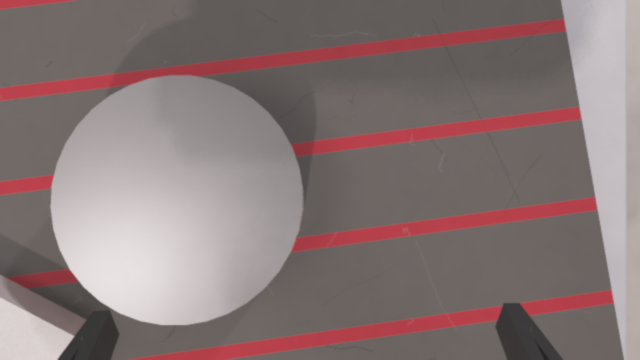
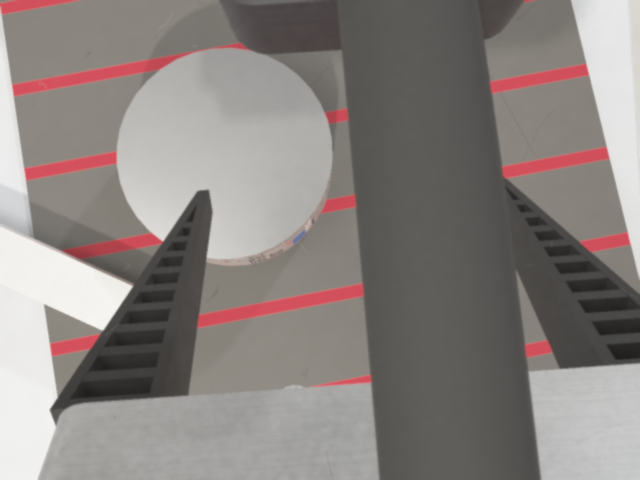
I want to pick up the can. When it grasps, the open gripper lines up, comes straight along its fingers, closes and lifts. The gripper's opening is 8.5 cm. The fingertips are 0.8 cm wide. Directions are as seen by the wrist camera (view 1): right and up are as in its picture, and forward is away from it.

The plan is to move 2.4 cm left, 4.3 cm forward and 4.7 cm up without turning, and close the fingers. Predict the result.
The fingers miss it, and close on air.

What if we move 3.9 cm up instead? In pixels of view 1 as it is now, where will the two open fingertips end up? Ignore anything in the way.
[114, 144] and [499, 141]

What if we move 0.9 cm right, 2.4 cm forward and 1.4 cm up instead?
[186, 244] and [497, 239]
